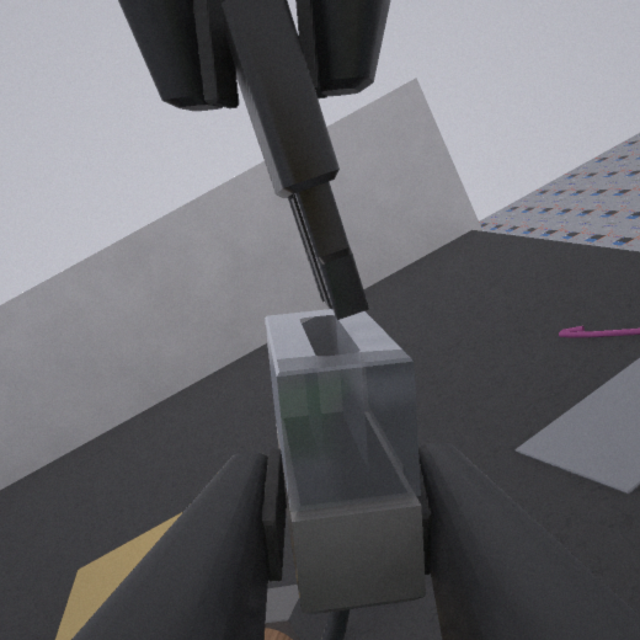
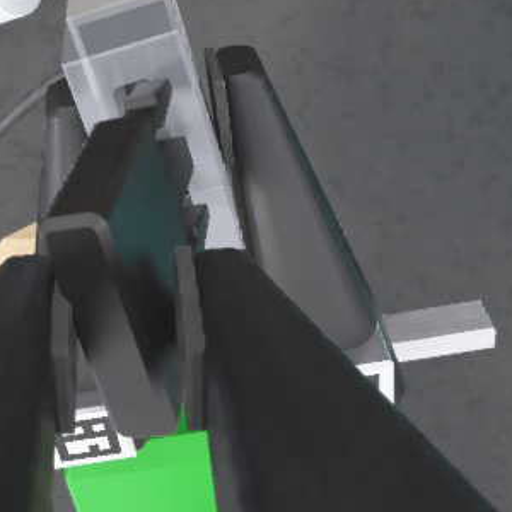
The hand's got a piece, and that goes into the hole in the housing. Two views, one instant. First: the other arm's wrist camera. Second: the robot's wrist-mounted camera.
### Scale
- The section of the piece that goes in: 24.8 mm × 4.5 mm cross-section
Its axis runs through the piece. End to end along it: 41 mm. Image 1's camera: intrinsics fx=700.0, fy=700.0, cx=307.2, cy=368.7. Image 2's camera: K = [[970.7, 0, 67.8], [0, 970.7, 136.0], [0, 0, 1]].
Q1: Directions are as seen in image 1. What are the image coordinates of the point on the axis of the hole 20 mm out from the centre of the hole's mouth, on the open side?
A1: (314, 190)
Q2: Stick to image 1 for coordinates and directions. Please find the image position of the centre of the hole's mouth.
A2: (326, 333)
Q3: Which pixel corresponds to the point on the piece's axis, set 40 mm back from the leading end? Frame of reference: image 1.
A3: (251, 22)
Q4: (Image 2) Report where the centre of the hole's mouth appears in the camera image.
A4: (157, 162)
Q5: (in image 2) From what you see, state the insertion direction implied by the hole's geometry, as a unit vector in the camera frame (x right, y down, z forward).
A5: [0.03, -0.45, 0.89]
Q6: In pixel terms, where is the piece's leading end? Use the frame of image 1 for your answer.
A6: (343, 304)
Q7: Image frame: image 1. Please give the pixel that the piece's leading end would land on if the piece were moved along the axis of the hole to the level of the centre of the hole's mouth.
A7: (344, 327)
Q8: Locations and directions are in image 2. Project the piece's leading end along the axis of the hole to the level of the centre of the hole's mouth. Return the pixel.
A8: (173, 141)
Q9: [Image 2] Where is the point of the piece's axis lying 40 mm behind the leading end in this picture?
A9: (110, 332)
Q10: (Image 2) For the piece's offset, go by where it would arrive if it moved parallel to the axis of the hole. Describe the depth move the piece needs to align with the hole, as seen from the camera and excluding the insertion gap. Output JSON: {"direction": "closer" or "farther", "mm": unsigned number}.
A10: {"direction": "farther", "mm": 3.1}
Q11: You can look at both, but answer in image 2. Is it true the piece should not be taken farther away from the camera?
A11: No
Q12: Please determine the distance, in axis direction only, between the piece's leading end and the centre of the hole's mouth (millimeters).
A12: 3.5 mm
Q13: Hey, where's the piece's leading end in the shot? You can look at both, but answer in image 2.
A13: (174, 152)
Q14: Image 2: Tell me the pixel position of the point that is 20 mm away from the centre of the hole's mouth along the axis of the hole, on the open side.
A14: (165, 237)
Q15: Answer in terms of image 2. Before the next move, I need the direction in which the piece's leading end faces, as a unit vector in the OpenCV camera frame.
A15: [0.26, -0.45, 0.85]
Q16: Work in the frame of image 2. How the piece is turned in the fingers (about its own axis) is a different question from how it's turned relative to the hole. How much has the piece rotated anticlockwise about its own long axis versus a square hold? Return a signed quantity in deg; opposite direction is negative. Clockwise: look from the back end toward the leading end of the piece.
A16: 15.1
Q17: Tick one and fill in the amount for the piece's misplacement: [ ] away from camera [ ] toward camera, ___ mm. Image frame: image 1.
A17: Away from camera, 2.9 mm
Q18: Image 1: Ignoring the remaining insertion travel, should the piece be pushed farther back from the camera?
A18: No.
